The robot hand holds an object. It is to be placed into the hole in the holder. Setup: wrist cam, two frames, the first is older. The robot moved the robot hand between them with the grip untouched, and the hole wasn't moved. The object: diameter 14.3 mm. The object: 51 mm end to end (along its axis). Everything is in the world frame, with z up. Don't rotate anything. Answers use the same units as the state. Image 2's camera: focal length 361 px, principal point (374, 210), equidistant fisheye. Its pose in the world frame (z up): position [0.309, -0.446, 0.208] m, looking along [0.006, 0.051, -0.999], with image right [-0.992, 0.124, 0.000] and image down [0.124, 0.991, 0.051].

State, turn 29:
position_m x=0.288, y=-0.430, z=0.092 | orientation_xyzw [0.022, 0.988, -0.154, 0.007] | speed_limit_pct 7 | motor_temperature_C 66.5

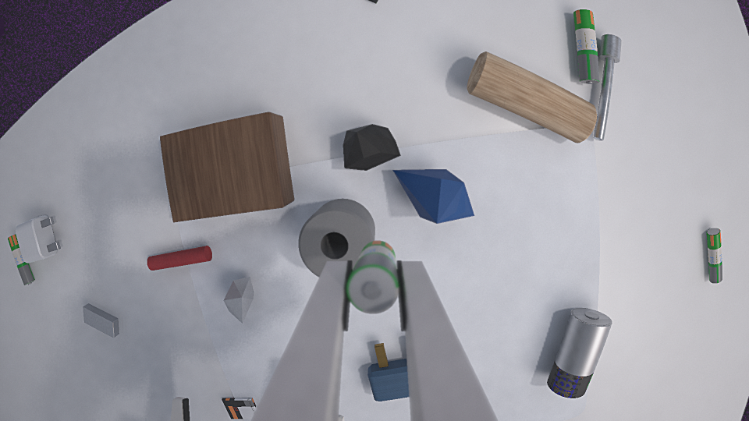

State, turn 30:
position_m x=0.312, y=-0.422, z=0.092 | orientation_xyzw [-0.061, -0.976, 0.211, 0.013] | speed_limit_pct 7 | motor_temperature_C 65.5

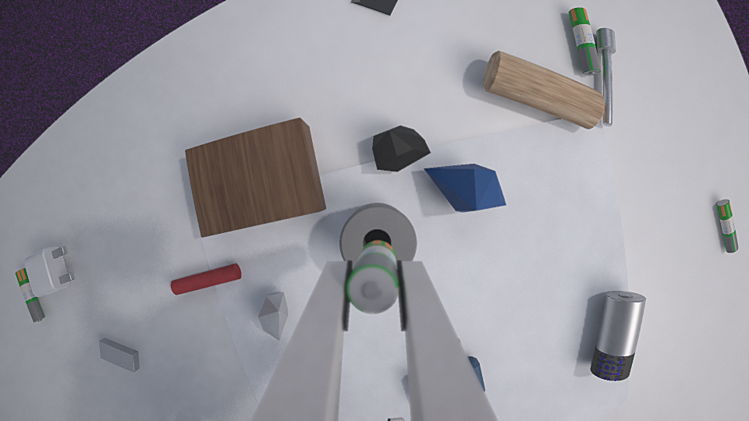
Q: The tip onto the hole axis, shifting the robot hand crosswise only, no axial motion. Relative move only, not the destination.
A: x=0.000, y=0.000, z=0.000
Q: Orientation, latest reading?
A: [-0.061, -0.976, 0.211, 0.013]
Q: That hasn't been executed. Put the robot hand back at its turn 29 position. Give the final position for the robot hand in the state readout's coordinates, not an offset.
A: x=0.288, y=-0.430, z=0.092
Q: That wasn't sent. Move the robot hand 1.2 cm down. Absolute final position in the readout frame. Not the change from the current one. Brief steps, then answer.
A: Now at x=0.312, y=-0.422, z=0.092
Move by x=0.000, y=0.000, z=-0.012
x: 0.312 + 0.000 = 0.312
y: -0.422 + 0.000 = -0.422
z: 0.092 - 0.012 = 0.080
So: x=0.312, y=-0.422, z=0.080
